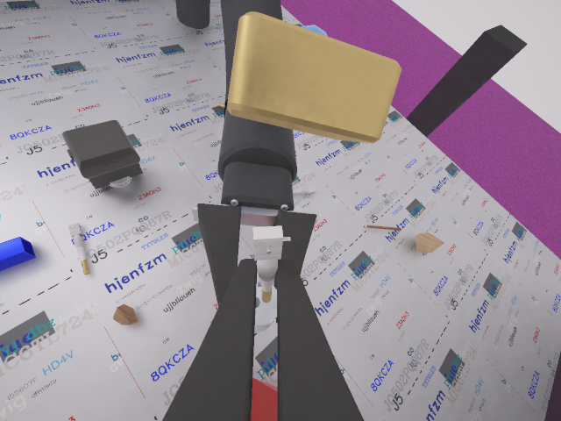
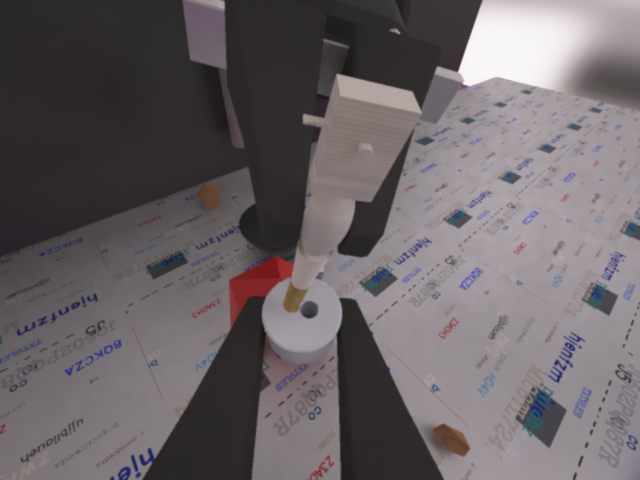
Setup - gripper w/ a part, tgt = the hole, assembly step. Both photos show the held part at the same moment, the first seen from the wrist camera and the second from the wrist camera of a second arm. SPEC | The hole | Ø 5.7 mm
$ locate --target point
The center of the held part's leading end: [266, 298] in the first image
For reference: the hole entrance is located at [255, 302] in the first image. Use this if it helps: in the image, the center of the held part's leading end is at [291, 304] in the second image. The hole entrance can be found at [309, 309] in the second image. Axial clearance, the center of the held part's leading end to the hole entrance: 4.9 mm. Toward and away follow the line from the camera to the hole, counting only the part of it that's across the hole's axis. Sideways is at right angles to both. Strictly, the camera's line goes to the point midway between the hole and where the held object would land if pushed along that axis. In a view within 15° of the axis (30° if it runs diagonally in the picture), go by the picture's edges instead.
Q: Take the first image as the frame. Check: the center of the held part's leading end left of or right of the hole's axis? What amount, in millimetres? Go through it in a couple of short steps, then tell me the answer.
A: Tip at [266, 298], hole at [255, 302]
Gap along the axis ≈ 4.9 mm
Pushed straight in, it lands at [265, 301]
Its miss has a component of 8.5 px right
Scale that way ≈ 1.88 px/mm
Offset = 8.5 / 1.88 = 4.5 mm
Final answer: right, 4.5 mm
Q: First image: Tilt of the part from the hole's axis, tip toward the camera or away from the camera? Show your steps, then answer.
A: Tip at [266, 298]
50 mm back along its center line: [267, 252]
If it were straight, that would be at [290, 253]
The difference has a component of 8.7 px toward the camera
At about 2.4 px/mm, that's 8.7 / 2.4 = 3.6 mm
Its tail end leans asin(3.6 / 50) = 4° that way, so its tip points away from the camera
Final answer: away
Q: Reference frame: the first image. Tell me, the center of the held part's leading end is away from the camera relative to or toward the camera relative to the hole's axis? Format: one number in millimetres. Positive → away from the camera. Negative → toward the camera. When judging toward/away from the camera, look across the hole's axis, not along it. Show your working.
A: The first image: tip at [266, 298], hole at [255, 302]
The second image: tip at [291, 304], hole at [309, 309]
Let g be the gap along the axis, d the offset away from the first image's camera, and s the offset to the right in the first image
s ≈ 4.5 mm
In the first image it looks 4.2 mm out along the axis: 0.32 g + 0.95 d - 0.05 s = 4.2
In the second image it looks 0.8 mm out along the axis: 0.36 g - 0.86 d + 0.36 s = 0.8
Solving: g = 4.9 mm, d = 3.0 mm
Final answer: +3.0
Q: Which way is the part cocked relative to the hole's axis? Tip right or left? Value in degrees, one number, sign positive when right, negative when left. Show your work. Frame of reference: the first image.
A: Tip at [266, 298]
50 mm back along its center line: [267, 252]
If it were straight, that would be at [290, 253]
The difference has a component of 21.1 px left
At about 2.76 px/mm, that's 21.1 / 2.76 = 7.6 mm
Its tail end leans asin(7.6 / 50) = 9° that way, so its tip points right
Final answer: +9
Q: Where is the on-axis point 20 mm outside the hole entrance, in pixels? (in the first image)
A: [261, 288]
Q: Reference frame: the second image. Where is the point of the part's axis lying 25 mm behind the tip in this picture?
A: [308, 262]
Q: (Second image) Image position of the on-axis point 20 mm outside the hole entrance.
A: [312, 279]
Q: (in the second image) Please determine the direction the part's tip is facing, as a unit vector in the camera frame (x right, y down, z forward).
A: [-0.24, 0.55, 0.80]
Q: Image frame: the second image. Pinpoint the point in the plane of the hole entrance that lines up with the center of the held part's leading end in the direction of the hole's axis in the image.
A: [291, 310]
